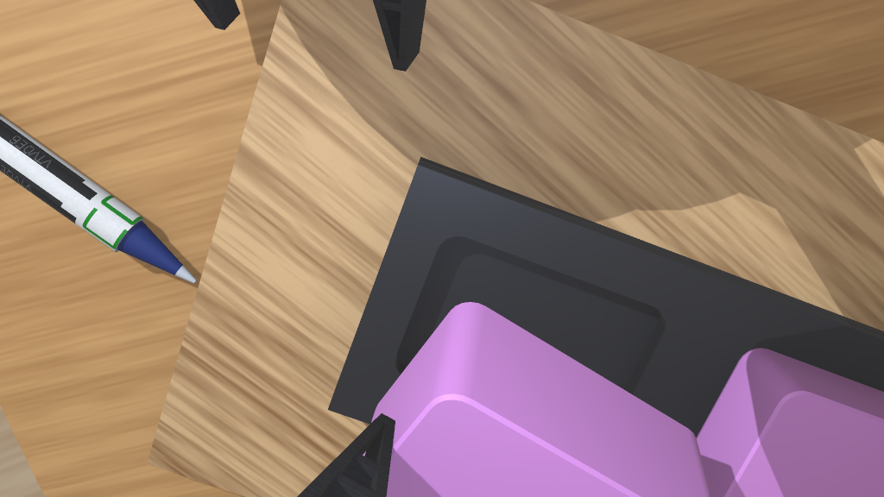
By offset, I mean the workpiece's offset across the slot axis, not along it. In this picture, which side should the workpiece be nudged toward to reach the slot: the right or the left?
It should be nudged toward the right.
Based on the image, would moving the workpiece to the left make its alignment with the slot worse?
Yes
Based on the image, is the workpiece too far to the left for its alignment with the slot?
Yes
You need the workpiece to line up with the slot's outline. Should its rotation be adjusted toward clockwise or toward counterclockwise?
It should be adjusted toward counterclockwise.
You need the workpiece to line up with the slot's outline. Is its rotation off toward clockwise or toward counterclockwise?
It's off toward clockwise.
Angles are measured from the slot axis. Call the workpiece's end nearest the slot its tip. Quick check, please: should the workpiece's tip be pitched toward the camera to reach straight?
No
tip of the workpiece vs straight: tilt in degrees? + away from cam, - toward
-10°
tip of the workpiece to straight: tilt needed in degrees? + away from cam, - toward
+10°
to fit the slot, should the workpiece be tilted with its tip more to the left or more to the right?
left
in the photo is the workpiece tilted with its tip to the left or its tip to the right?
right
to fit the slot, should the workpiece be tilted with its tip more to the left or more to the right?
left
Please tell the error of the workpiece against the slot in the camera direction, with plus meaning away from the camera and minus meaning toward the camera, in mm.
+4.5 mm
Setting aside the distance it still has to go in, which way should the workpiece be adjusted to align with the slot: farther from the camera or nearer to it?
Nearer
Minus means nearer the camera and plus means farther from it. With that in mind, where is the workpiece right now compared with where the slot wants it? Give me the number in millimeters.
+4.5 mm
